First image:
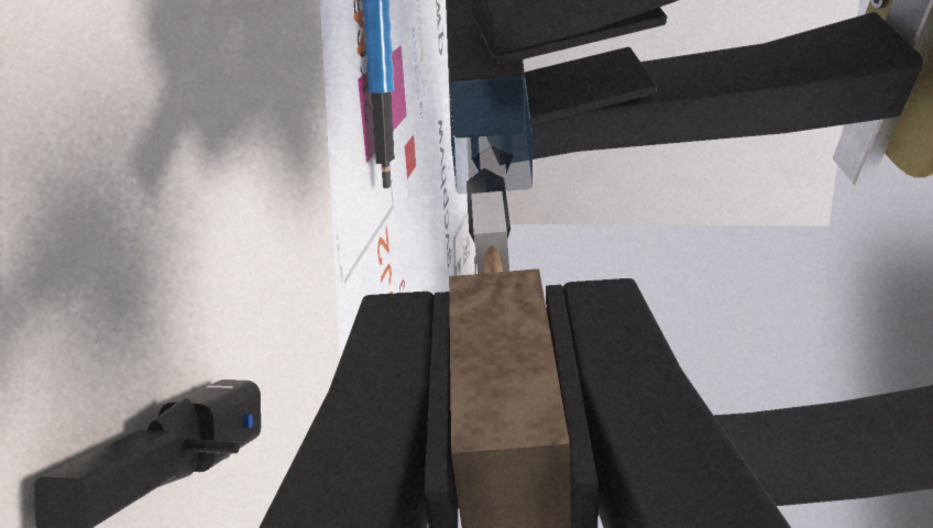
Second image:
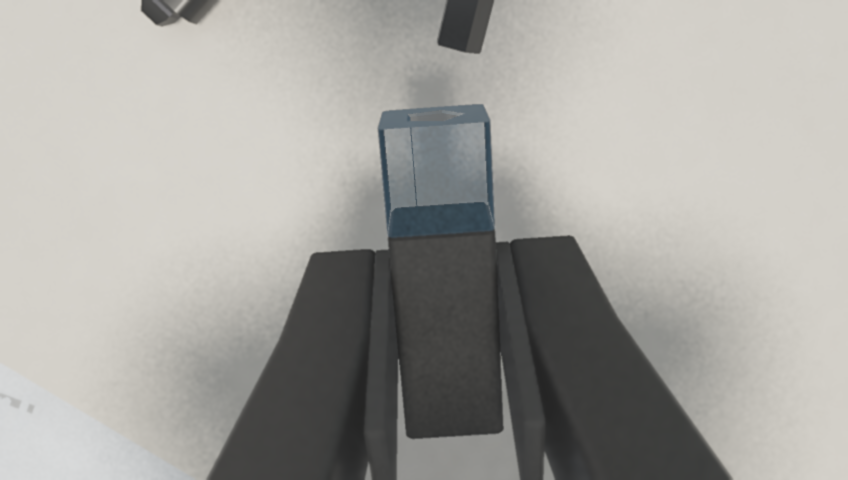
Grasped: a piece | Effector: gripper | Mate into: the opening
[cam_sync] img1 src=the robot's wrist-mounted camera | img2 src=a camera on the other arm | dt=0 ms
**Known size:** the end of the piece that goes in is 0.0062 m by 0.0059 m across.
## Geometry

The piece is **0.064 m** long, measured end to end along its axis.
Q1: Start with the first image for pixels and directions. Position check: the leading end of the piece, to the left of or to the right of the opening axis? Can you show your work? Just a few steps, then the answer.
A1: Leading end at x=485, y=184, opening at x=493, y=163
Gap along the axis ≈ 8.2 mm
Pushed straight in, it lands at x=483, y=149
Its miss has a component of 8.9 px to the left
Scale that way ≈ 5.86 px/mm
Offset = 8.9 / 5.86 = 1.5 mm
Answer: left
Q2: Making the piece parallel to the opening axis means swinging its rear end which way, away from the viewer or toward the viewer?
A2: away
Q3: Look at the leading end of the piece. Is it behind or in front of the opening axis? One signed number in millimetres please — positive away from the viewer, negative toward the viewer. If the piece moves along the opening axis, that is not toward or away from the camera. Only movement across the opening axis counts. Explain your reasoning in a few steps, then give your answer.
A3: The first image: leading end at x=485, y=184, opening at x=493, y=163
The second image: leading end at x=456, y=48, opening at x=433, y=115
Let g be the gap along the axis, d the offset away from the first image's camera, and s the offset to the right in the first image
s ≈ -1.5 mm
In the first image it looks 3.2 mm out along the axis: 0.7 g + 0.71 d + 0.01 s = 3.2
In the second image it looks 3.5 mm across the axis (right is positive): -1.0 d + 0.01 s = 3.5
Solving: g = 8.2 mm, d = -3.5 mm
Answer: -3.5
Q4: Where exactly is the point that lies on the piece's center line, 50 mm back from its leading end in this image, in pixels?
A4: x=505, y=395
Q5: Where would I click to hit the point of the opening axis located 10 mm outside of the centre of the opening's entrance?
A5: x=496, y=206
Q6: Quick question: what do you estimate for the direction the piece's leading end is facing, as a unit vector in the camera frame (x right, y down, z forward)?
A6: [-0.03, -0.56, 0.83]
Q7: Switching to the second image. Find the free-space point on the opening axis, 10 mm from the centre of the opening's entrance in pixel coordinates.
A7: x=427, y=37
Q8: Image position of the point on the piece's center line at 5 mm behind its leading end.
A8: x=466, y=9
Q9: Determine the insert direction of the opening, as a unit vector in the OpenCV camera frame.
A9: [0.07, 0.94, 0.33]
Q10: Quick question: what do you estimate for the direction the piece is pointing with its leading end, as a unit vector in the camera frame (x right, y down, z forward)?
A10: [-0.23, 0.91, 0.33]
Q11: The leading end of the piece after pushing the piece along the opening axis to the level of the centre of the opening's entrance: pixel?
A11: x=459, y=111
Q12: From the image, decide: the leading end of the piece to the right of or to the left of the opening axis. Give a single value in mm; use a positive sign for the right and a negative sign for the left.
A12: 3.5
